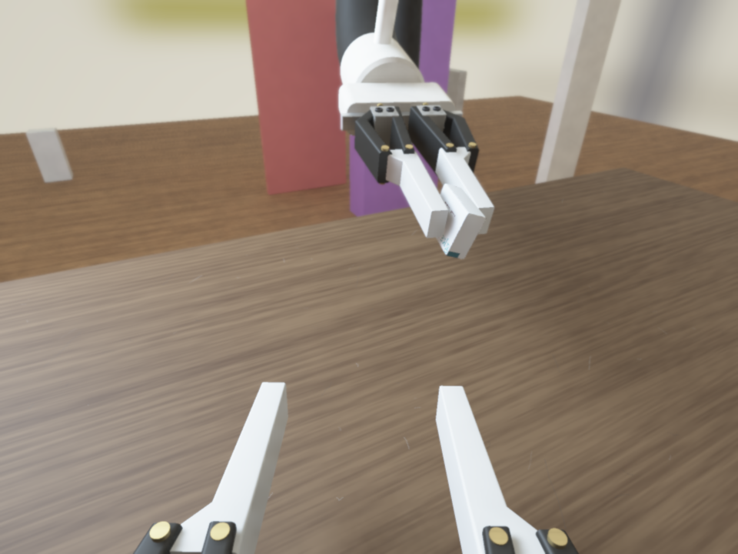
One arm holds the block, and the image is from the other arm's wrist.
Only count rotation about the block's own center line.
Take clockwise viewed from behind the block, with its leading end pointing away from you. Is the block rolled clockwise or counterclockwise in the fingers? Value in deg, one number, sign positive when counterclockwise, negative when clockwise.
+17.4
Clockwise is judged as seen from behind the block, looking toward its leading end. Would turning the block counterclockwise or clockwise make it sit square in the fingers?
clockwise
